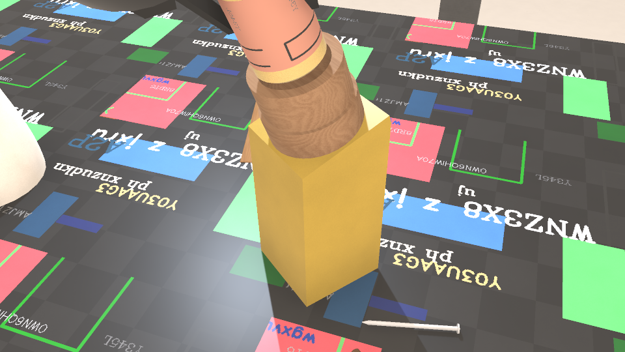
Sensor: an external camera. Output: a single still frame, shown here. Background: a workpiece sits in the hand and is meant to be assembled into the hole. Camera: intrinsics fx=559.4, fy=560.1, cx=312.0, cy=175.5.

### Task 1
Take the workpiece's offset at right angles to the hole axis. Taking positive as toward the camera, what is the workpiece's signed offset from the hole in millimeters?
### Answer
+4 mm
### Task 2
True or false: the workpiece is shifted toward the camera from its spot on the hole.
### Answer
True
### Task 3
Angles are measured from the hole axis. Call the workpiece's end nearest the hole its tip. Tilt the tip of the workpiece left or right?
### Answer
Left
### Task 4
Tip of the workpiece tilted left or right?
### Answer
Right
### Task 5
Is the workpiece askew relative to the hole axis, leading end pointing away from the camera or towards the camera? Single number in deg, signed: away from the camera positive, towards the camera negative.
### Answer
-2.0
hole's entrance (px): (293, 62)
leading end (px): (291, 59)
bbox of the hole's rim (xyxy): [257, 37, 331, 90]
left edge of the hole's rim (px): (257, 77)
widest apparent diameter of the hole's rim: 78 px
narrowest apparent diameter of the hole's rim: 47 px
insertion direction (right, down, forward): [0.27, 0.62, 0.74]
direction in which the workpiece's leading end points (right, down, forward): [0.31, 0.63, 0.71]
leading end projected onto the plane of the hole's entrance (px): (293, 67)
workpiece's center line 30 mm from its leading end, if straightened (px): (271, 9)
